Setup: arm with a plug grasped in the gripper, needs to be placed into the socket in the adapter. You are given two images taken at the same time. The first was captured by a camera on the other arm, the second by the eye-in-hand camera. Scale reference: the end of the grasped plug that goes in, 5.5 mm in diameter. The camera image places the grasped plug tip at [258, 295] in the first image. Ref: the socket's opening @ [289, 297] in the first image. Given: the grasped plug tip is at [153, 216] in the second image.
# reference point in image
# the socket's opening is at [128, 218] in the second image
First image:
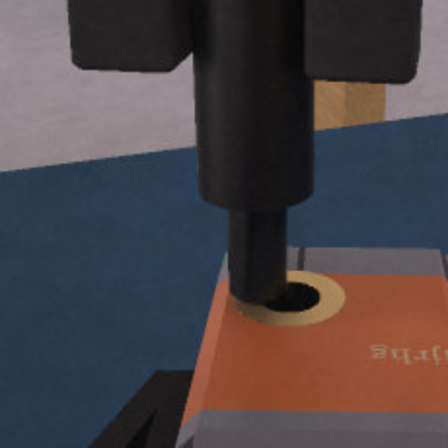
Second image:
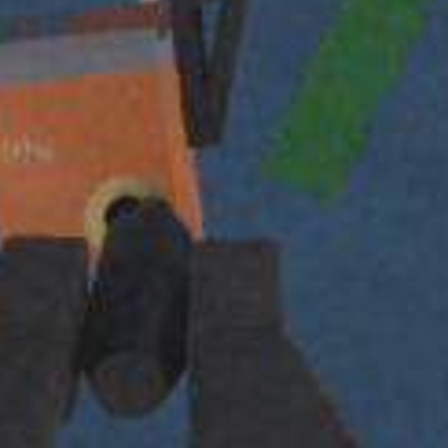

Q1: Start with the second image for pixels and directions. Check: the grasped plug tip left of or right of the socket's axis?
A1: right
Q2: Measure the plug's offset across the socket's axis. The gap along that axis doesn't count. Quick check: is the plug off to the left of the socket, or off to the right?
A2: It's off to the right.
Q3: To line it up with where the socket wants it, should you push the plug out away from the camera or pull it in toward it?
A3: Push out
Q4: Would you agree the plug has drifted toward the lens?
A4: Yes
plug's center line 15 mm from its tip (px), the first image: [255, 146]
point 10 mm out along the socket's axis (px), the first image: [289, 200]
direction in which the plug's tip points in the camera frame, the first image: [-0.01, 0.94, 0.34]
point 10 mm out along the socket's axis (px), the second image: [122, 250]
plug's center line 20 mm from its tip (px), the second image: [143, 283]
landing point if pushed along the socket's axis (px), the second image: [153, 216]
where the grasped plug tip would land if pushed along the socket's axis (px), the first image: [258, 296]
